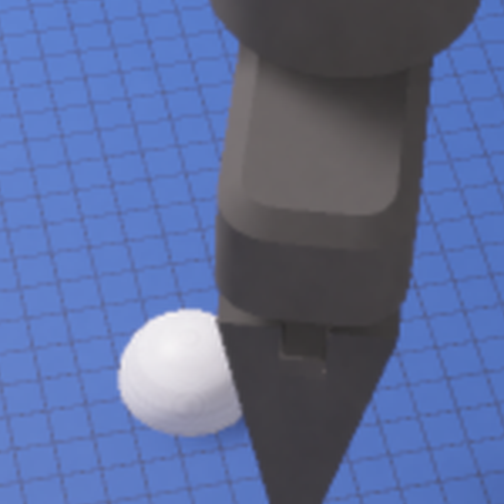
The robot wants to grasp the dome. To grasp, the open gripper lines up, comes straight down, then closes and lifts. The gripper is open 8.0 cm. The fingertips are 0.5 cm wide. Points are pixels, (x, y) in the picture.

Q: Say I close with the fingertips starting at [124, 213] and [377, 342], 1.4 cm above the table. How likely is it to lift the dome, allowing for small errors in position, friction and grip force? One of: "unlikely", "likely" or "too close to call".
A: unlikely
